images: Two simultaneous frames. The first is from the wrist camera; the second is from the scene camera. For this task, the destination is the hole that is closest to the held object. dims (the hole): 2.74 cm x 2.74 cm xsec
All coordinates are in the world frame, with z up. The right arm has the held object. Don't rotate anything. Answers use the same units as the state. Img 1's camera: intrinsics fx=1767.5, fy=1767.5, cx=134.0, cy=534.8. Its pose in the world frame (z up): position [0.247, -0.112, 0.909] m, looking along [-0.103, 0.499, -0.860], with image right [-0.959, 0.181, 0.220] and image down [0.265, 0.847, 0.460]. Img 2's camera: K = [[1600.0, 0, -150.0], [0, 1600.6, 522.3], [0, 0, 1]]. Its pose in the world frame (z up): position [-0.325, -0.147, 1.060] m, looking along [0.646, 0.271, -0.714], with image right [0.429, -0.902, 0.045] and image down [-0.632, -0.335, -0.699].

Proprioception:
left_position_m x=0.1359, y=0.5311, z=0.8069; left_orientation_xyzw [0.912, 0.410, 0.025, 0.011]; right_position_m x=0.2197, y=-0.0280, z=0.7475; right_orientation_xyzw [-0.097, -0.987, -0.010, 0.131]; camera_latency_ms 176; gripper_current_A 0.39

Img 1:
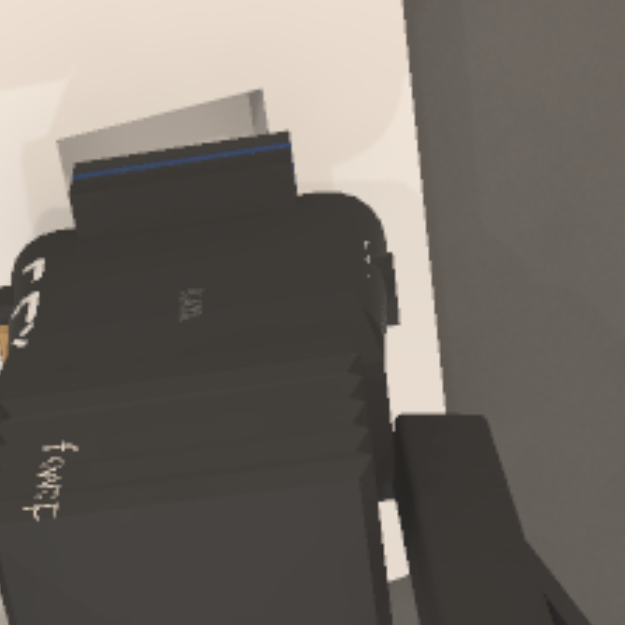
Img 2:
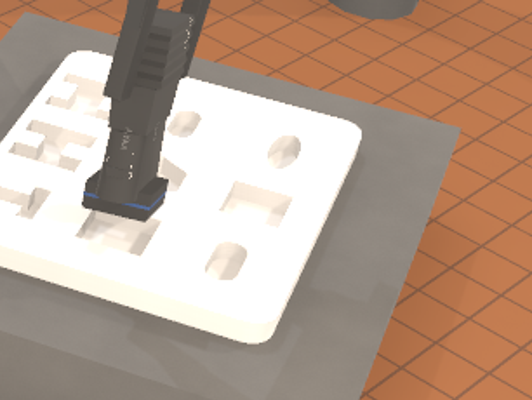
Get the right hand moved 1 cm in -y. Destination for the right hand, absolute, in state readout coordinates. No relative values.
x=0.2197, y=-0.0380, z=0.7475
